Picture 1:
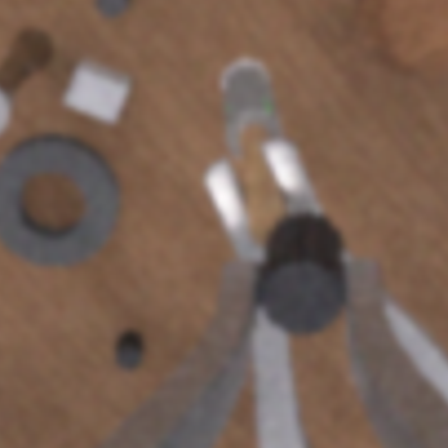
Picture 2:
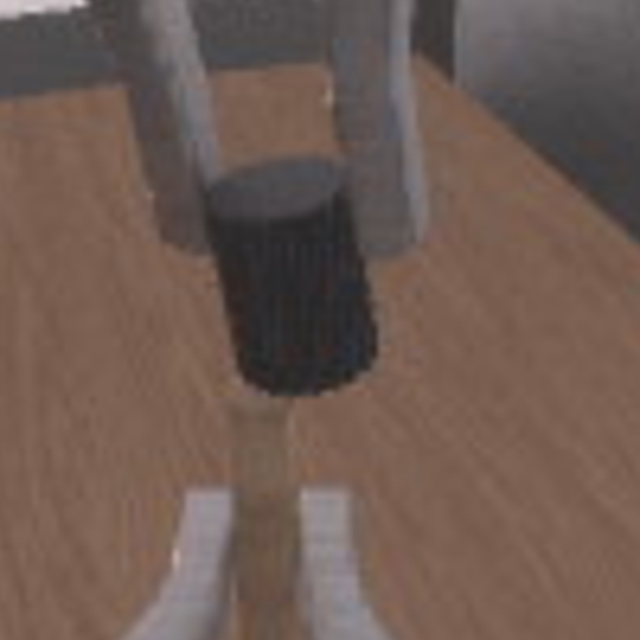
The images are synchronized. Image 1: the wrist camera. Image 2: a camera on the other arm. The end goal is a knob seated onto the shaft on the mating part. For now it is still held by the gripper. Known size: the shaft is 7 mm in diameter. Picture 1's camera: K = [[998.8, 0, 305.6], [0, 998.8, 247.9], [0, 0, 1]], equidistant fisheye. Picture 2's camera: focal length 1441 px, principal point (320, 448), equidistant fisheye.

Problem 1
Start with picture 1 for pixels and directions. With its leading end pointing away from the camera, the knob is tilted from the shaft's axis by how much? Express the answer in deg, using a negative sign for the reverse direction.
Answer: -4
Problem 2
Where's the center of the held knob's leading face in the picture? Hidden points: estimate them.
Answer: (304, 245)
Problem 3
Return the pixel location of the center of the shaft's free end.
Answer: (268, 230)
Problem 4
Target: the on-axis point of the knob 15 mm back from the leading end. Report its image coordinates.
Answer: (302, 287)
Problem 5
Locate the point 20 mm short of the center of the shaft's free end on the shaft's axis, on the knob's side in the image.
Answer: (275, 275)
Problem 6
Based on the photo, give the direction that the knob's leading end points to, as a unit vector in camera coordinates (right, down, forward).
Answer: [0.02, -0.47, 0.88]
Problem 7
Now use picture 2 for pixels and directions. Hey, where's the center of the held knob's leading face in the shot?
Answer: (309, 358)
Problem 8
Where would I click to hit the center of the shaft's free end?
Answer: (258, 391)
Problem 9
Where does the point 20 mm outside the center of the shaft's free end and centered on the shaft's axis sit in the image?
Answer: (249, 214)
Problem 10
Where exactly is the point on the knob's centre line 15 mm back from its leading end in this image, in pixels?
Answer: (284, 225)
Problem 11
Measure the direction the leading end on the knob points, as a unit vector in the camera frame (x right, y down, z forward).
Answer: [0.15, 0.81, 0.57]
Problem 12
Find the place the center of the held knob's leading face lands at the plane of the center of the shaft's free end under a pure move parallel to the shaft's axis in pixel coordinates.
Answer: (310, 406)
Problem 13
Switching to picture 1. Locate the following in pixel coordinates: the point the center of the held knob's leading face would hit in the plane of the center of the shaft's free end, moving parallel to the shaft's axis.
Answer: (301, 233)
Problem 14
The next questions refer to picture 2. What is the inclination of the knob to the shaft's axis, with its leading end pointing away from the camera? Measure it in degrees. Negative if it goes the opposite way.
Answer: +2
